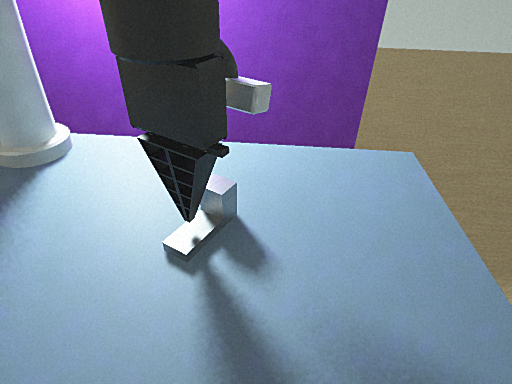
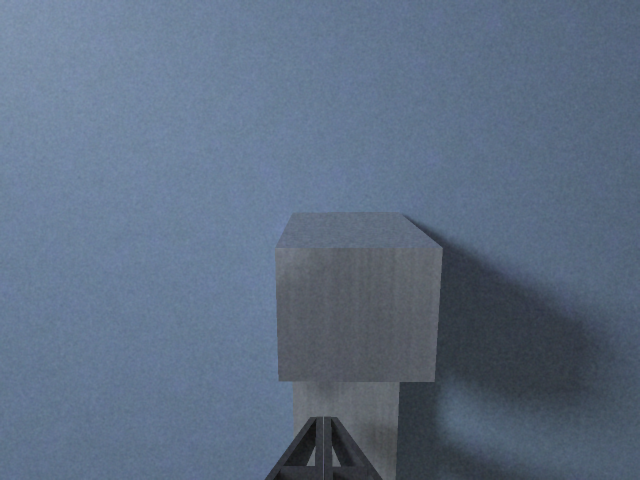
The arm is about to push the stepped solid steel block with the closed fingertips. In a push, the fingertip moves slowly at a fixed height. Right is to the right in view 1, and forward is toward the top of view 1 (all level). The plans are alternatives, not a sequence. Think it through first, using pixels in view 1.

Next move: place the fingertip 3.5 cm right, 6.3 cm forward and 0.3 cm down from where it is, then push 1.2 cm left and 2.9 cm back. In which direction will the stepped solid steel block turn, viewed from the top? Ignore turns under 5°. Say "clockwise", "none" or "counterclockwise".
Center of mass: (210, 212)
Path: (232, 183) to (218, 199)
The line of the push goes through the center of mass.
That leaves almost no lever to turn it.
Answer: none

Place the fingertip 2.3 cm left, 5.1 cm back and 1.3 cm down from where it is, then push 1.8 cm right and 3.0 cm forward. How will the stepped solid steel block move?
Center of mass: (210, 212)
Path: (151, 273) to (181, 246)
Looking along the push, its line passes 0.2 cm right of the center of mass.
That leaves almost no lever to turn it.
Answer: It slides along with almost no turn.

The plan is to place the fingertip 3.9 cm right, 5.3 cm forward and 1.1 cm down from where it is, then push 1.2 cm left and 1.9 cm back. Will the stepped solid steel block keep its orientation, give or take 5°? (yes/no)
Center of mass: (210, 212)
Path: (235, 194) to (223, 205)
The line of the push goes through the center of mass.
That leaves almost no lever to turn it.
Answer: yes

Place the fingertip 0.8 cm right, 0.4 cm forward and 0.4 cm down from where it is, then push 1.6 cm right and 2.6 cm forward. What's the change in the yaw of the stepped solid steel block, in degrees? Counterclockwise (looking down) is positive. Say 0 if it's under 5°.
Center of mass: (210, 212)
Path: (199, 219) to (219, 202)
Looking along the push, its line passes 0.1 cm left of the center of mass.
That leaves almost no lever to turn it.
Answer: 0

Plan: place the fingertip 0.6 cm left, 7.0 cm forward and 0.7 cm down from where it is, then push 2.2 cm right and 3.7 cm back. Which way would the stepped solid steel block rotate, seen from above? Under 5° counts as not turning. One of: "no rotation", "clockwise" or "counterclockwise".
Center of mass: (210, 212)
Path: (195, 181) to (211, 203)
Looking along the push, its line passes 0.8 cm left of the center of mass.
Pushing on the left turns it clockwise.
Answer: clockwise
